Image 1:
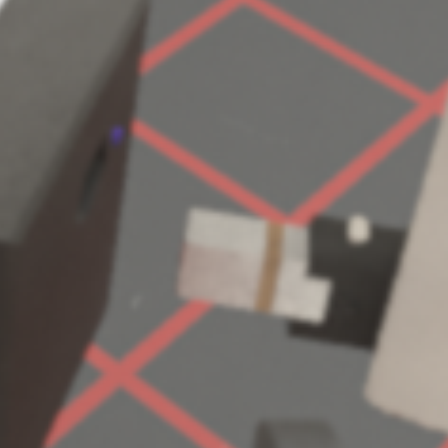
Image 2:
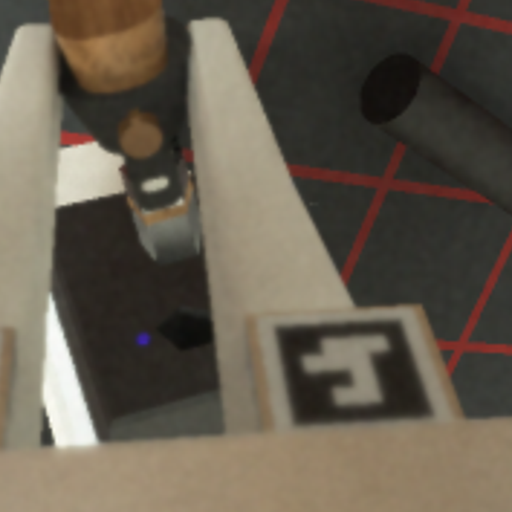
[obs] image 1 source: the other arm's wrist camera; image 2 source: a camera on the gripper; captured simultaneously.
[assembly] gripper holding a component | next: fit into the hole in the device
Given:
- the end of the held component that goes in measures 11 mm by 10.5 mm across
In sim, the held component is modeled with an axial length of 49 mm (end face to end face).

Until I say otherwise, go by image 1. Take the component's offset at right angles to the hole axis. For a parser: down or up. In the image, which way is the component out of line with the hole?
down

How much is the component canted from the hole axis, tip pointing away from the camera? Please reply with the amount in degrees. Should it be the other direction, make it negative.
-8

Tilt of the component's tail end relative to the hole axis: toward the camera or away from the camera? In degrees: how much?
8° away

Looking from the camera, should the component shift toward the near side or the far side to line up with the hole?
Near side

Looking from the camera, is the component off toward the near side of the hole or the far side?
Far side

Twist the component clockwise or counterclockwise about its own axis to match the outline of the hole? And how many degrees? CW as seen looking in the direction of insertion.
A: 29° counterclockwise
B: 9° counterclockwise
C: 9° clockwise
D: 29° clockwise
B

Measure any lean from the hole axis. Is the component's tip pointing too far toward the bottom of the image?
Yes

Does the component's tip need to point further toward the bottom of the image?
No
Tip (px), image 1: [181, 255]
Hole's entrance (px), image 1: [92, 182]
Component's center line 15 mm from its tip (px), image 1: [306, 277]
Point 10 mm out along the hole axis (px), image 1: [173, 206]
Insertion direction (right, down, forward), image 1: [-0.93, -0.29, 0.22]
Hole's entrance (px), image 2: [191, 327]
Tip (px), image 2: [174, 243]
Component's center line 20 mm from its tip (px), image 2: [148, 151]
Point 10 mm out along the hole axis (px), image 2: [188, 280]
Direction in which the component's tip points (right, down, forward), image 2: [0.20, 0.87, 0.45]
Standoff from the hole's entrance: 12.0 mm
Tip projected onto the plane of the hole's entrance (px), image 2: [177, 299]
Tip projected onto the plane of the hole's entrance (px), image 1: [87, 226]

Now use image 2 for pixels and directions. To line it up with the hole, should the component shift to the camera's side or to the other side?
the camera's side

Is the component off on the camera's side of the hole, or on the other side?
the other side
